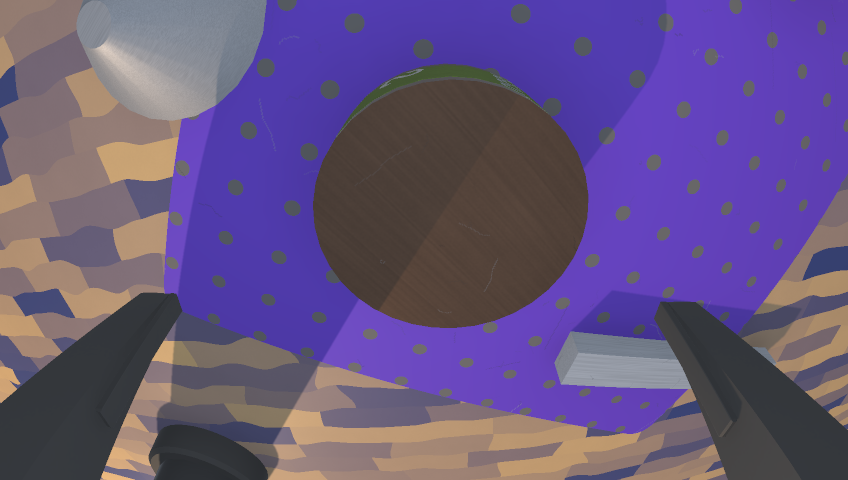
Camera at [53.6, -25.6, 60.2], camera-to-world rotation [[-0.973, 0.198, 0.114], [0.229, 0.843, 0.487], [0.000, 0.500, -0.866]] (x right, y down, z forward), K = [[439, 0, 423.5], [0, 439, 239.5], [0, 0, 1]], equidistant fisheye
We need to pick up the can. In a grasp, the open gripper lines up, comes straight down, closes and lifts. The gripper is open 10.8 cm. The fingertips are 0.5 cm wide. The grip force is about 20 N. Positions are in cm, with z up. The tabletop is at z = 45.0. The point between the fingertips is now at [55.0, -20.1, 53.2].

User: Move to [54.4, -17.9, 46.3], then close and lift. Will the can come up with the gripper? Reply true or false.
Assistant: true

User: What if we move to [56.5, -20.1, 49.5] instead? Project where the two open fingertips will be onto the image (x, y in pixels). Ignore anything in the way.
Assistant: [197, 233] and [556, 239]

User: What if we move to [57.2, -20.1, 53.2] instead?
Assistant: [118, 312] and [565, 331]

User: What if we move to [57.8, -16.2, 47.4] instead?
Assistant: [236, 298] and [514, 306]

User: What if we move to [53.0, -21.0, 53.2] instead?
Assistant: [233, 251] and [732, 258]

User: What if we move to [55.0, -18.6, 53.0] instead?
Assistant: [212, 341] and [647, 346]
